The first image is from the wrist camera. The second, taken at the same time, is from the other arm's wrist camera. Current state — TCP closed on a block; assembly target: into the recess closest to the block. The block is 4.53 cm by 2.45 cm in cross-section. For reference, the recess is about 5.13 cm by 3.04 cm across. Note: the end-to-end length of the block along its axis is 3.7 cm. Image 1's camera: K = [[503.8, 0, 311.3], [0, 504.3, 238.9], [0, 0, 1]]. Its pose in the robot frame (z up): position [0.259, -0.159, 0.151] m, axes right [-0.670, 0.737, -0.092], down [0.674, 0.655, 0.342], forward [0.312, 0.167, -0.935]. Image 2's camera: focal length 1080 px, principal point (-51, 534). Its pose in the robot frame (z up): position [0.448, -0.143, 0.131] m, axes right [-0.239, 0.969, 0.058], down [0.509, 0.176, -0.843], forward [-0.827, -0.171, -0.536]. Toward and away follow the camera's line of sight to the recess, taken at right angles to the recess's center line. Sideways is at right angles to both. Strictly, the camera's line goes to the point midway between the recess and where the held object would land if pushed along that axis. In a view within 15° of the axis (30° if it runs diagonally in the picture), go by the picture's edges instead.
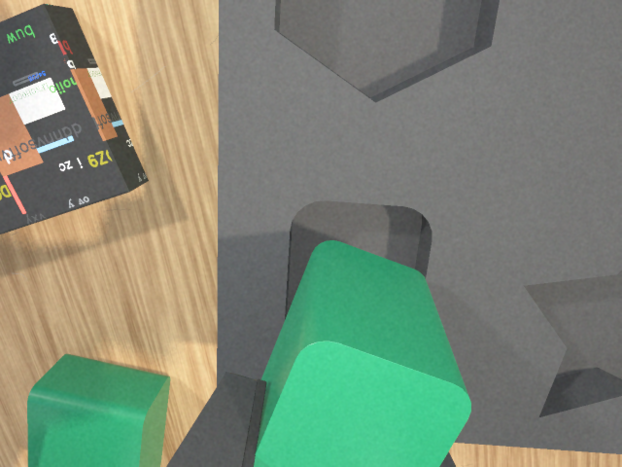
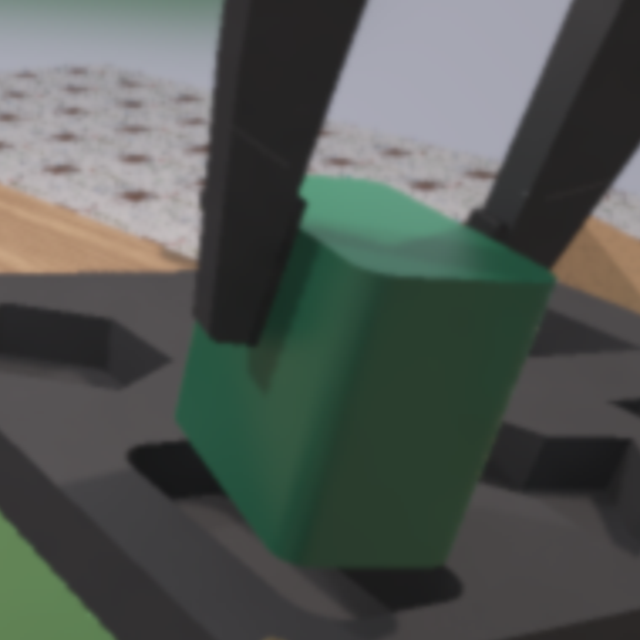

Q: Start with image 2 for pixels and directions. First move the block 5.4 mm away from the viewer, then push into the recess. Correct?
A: No. Twist the block 16° anticlockwise, as seen from its tail end. Then make that move, and slide it straight in.
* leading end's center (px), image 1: (335, 347)
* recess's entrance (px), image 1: (352, 312)
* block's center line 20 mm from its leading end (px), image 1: (334, 409)
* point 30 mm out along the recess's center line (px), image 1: (362, 397)
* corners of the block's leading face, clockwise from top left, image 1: (319, 233), (434, 276), (349, 443), (249, 409)
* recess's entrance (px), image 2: (282, 515)
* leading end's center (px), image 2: (297, 479)
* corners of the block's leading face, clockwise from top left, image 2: (166, 409), (310, 412), (460, 567), (280, 568)
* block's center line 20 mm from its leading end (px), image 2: (336, 348)
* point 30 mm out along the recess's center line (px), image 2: (343, 326)
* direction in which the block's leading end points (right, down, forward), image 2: [-0.09, 0.85, 0.52]
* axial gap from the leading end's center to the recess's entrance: 8.6 mm
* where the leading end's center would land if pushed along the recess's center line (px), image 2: (280, 531)
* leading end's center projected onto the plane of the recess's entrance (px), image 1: (334, 326)
